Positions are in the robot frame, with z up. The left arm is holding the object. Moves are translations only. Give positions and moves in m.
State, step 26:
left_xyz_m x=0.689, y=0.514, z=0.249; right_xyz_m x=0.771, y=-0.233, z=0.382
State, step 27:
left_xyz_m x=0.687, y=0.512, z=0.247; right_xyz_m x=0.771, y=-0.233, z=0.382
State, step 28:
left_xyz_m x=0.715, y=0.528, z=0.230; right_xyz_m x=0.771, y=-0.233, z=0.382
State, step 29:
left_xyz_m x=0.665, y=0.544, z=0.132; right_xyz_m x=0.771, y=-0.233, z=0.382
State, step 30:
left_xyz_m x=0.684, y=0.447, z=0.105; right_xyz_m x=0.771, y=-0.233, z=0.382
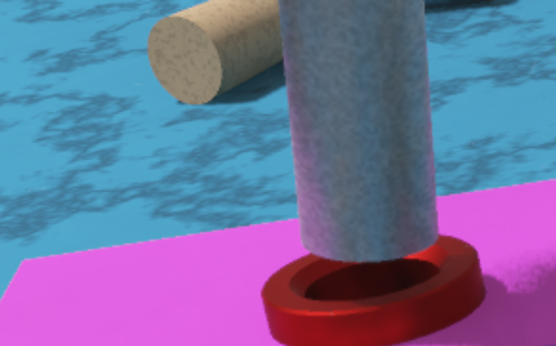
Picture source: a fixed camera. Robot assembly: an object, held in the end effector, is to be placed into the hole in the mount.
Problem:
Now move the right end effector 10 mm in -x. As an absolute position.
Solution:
x=0.761, y=-0.233, z=0.382
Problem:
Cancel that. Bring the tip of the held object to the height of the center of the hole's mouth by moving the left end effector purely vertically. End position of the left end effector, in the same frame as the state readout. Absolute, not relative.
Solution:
x=0.684, y=0.447, z=0.099
